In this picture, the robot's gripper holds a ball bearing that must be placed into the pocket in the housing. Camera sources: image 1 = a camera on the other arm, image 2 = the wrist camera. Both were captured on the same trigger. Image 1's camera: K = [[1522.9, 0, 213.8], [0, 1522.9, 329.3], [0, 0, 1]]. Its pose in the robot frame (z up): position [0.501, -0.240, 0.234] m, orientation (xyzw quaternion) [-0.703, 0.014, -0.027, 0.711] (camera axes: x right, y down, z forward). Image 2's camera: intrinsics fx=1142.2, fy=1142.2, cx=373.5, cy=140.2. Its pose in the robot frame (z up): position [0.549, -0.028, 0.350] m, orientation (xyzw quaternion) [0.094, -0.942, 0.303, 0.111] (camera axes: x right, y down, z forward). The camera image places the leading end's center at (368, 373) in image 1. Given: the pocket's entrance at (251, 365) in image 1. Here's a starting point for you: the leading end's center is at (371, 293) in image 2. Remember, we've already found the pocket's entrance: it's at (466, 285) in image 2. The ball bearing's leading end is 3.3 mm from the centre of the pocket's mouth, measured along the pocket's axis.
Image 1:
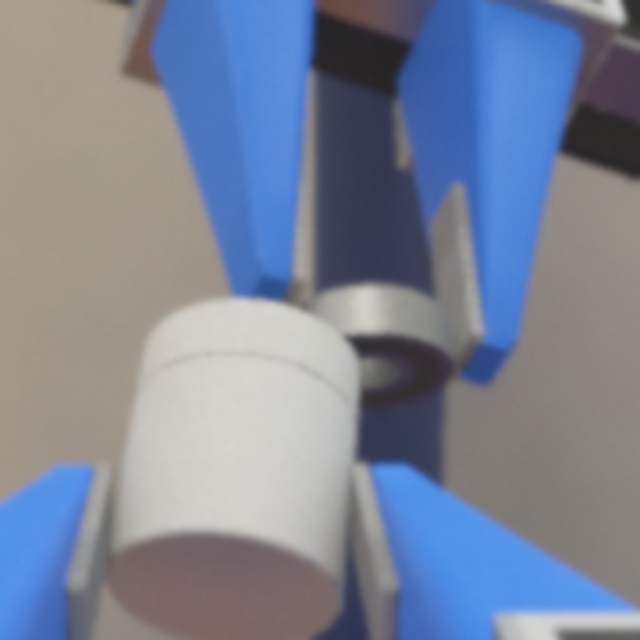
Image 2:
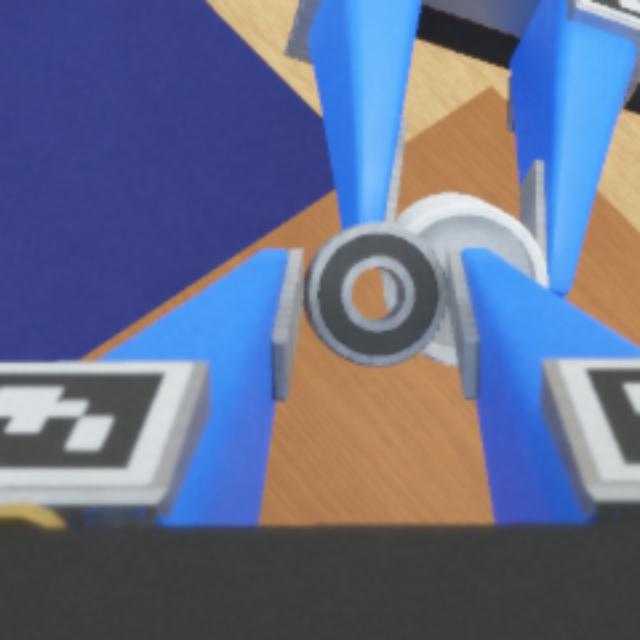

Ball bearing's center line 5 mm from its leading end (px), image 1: (365, 328)
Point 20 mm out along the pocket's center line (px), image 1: (272, 207)
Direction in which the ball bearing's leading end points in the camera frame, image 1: [-0.01, 0.88, -0.48]
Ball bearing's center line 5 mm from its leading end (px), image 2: (378, 294)
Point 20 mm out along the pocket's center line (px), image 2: (484, 310)
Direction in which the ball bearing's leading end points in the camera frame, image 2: [-0.16, 0.11, 0.98]
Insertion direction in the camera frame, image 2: [-0.01, 0.00, 1.00]
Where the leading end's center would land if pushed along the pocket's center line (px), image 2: (371, 289)
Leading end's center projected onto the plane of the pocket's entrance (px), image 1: (366, 401)
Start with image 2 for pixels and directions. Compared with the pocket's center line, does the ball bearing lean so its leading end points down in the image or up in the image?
Down
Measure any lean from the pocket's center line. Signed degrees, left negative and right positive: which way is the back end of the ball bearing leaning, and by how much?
+9°
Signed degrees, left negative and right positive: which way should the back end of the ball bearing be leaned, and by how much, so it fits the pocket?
-9°
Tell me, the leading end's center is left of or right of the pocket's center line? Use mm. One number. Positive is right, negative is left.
-11.7
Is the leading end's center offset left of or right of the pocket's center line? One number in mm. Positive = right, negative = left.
-11.7
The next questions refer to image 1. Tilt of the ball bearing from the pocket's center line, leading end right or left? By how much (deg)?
6° right
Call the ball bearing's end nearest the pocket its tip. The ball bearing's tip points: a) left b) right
b
